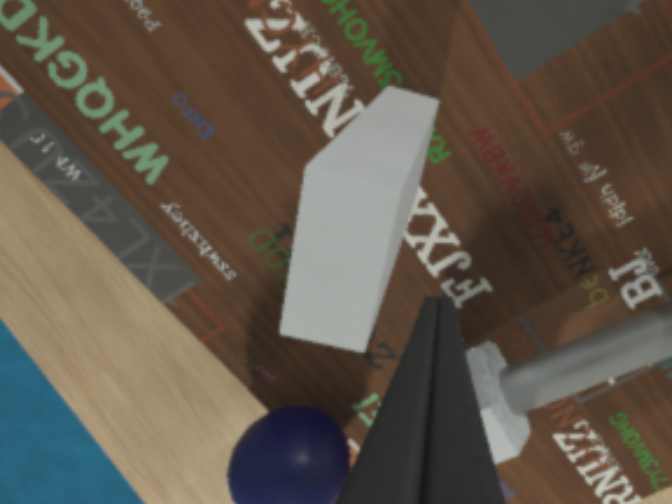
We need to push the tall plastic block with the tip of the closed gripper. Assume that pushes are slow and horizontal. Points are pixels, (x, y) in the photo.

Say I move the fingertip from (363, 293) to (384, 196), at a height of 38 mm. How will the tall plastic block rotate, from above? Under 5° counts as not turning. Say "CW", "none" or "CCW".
none
